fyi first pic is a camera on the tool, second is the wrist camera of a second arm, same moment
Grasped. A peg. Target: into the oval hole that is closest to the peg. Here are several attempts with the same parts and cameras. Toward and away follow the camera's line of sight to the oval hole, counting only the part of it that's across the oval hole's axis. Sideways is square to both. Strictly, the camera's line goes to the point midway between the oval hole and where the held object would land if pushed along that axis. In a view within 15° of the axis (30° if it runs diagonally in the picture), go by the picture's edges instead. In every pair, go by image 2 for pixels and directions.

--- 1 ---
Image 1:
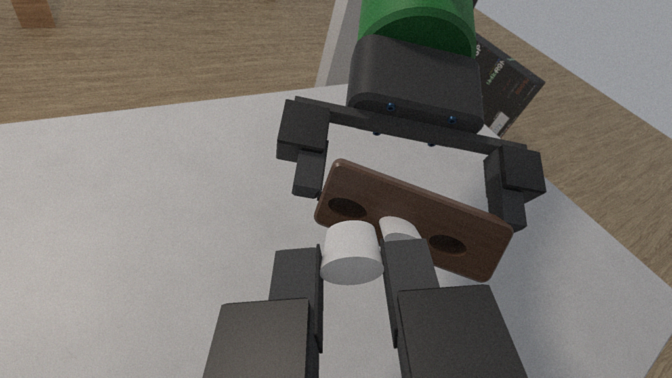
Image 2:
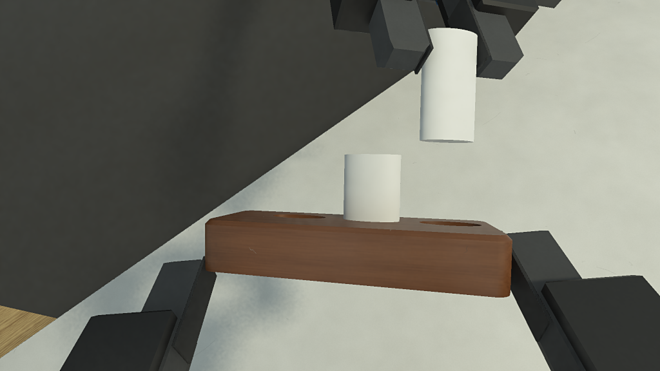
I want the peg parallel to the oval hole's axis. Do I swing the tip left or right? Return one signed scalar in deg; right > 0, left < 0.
0

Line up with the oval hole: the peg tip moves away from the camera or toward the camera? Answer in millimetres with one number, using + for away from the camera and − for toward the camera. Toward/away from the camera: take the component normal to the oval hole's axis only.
-0.8

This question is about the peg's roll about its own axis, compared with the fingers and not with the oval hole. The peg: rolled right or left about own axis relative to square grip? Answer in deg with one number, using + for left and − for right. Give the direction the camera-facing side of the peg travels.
0

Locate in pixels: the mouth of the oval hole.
(449, 223)

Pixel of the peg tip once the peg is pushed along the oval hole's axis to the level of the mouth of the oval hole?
(444, 222)

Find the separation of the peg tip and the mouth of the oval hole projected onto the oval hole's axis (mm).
26.3 mm

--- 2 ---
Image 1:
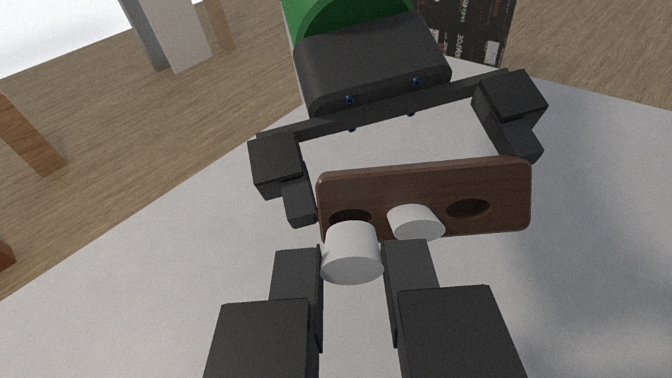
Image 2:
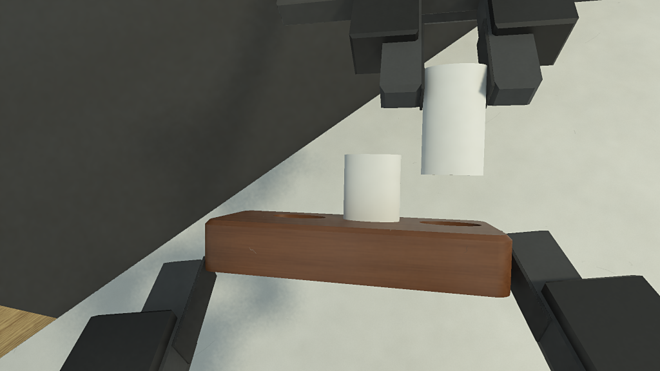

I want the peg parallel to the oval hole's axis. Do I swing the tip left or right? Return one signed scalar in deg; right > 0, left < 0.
0

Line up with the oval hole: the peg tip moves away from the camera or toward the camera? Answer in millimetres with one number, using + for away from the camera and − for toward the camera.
0.0

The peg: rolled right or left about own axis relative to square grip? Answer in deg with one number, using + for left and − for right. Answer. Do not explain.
0

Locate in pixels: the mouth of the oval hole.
(449, 223)

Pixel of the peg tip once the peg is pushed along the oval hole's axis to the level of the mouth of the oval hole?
(449, 223)

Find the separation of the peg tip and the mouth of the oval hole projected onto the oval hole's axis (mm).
15.5 mm

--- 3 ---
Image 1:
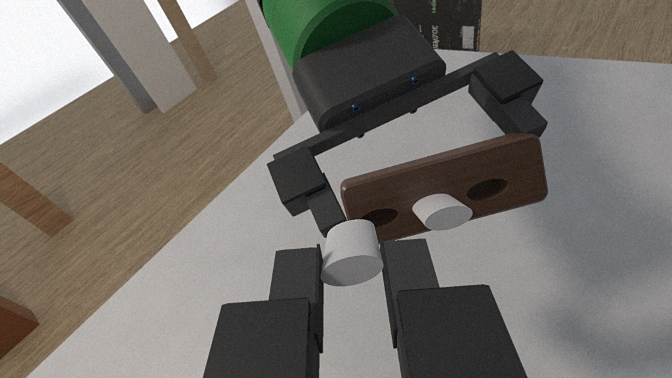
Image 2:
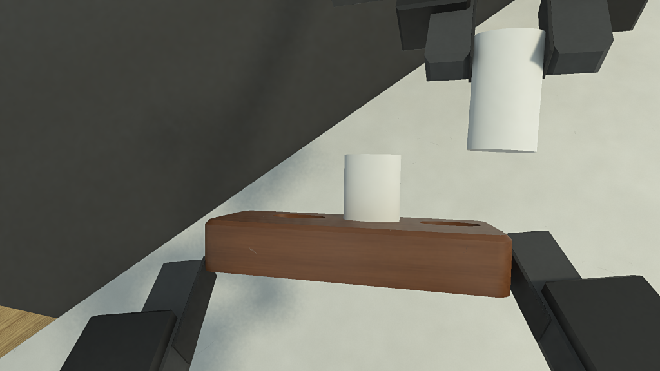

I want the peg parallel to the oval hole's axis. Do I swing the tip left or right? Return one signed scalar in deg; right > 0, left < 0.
2

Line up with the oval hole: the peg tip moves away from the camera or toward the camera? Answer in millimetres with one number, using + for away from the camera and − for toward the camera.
2.8

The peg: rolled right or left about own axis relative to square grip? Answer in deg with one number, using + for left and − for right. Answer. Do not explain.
-10

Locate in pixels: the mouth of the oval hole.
(449, 223)

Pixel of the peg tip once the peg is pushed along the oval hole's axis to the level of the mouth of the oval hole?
(497, 228)

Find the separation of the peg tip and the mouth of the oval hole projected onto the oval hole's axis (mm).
22.8 mm

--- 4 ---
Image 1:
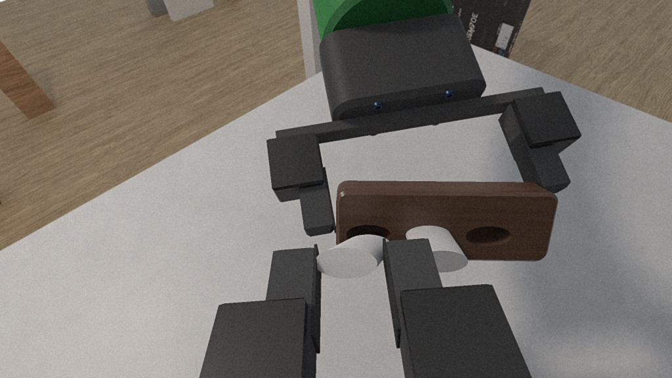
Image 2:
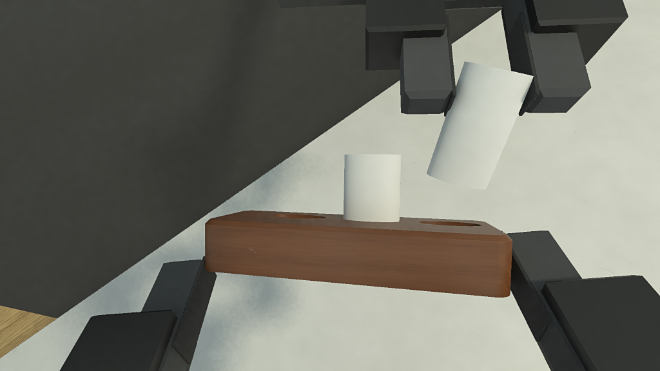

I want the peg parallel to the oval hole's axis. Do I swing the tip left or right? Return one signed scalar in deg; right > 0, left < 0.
17

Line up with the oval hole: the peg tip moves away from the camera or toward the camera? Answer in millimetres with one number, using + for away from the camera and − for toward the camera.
1.5

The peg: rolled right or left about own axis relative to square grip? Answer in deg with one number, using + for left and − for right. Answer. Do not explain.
2

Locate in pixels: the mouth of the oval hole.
(449, 223)

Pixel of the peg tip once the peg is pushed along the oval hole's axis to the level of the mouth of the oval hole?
(454, 224)

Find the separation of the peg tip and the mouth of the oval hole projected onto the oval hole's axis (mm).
13.9 mm
